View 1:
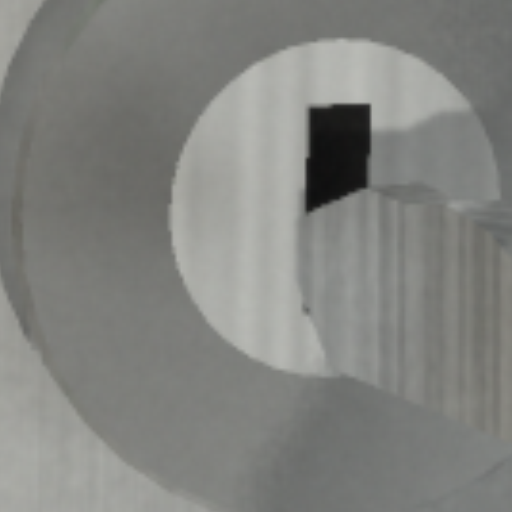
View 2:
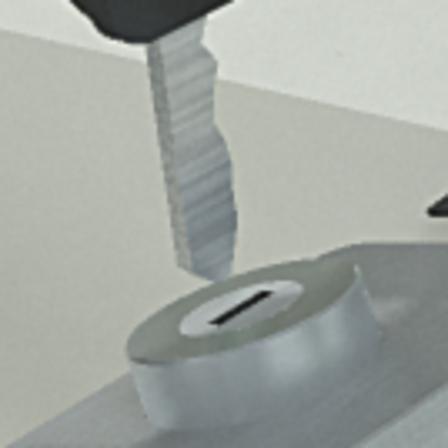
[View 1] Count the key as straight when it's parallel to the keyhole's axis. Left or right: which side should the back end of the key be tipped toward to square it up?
Left
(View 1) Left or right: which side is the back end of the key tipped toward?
Right
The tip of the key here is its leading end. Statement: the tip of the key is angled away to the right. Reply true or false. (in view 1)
false
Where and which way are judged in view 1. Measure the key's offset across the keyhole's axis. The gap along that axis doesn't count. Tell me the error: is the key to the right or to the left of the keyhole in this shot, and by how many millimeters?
To the left, 2 millimeters
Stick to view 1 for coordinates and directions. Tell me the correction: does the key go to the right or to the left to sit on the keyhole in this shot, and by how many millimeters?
To the right, 2 millimeters
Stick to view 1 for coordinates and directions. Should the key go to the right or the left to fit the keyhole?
It should go to the right.
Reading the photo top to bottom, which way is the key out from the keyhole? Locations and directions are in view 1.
Toward the bottom
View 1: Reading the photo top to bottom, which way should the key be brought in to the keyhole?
Toward the top
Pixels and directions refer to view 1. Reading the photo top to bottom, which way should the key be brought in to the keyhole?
Toward the top
